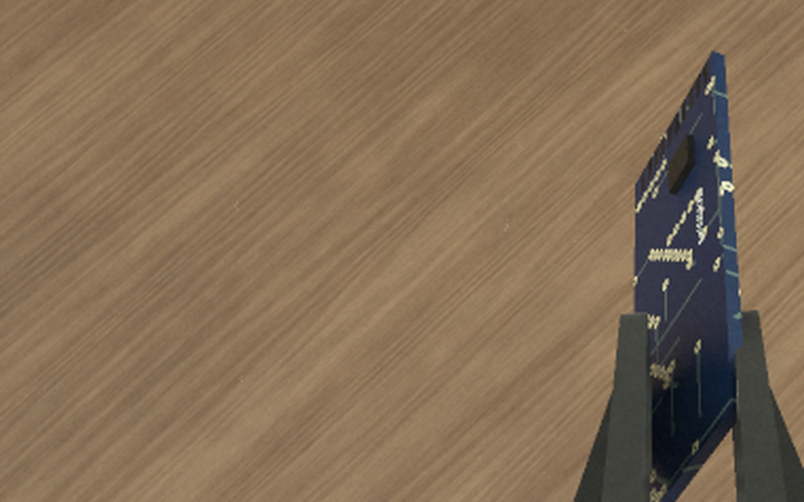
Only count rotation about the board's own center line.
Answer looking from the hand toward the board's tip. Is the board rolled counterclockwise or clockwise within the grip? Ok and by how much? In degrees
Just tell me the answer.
Clockwise, 26.5°
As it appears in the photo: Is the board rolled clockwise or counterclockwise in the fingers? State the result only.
Clockwise
